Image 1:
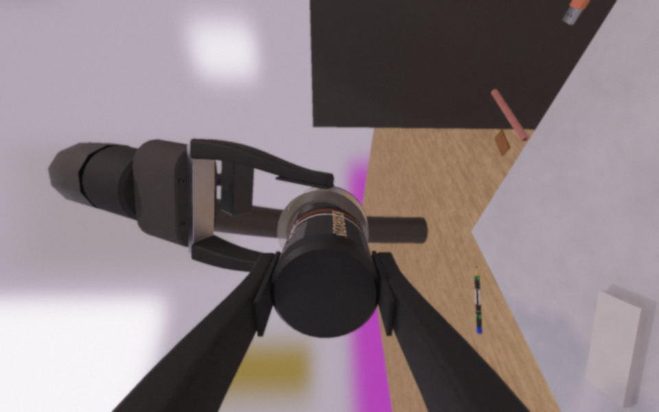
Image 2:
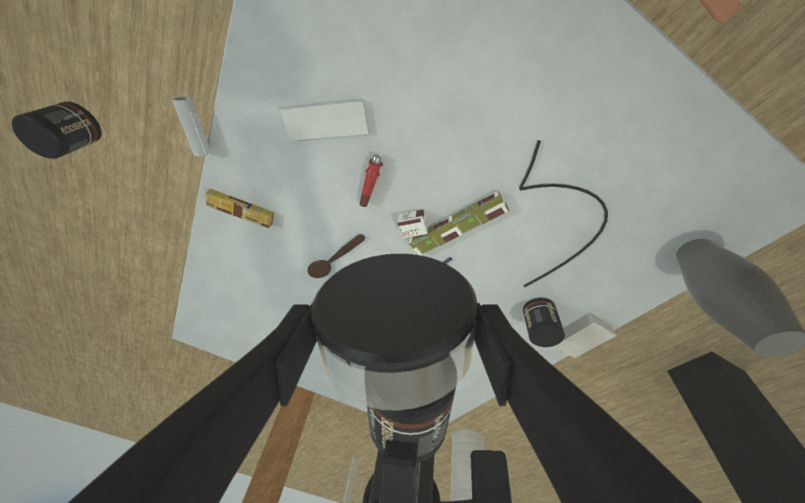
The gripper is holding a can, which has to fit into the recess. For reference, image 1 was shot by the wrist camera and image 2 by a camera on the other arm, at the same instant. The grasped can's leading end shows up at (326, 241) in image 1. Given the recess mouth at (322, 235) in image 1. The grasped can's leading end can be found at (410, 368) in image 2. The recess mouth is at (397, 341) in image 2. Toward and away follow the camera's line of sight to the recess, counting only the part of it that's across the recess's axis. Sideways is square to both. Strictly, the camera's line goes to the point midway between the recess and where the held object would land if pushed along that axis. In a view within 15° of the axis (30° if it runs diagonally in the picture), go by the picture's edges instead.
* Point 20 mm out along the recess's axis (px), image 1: (317, 246)
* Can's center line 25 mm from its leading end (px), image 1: (326, 262)
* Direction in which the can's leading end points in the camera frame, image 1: [0.00, -0.28, 0.96]
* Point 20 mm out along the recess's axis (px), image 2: (399, 374)
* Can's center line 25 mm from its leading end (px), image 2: (409, 397)
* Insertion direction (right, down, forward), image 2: [-0.04, -0.86, -0.52]
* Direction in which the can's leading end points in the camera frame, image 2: [0.02, -0.79, -0.61]
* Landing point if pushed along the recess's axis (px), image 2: (409, 332)
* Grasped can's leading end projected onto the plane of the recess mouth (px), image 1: (330, 229)
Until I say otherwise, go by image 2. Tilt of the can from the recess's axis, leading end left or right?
Right
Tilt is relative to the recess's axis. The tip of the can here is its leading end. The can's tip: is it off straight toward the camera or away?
Toward, by 6°.
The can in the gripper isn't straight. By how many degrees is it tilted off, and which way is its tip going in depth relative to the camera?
6°, tip toward the camera
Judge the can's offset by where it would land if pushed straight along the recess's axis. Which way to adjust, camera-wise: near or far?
Near.
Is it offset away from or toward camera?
Away
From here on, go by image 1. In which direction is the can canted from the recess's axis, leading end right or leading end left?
Left
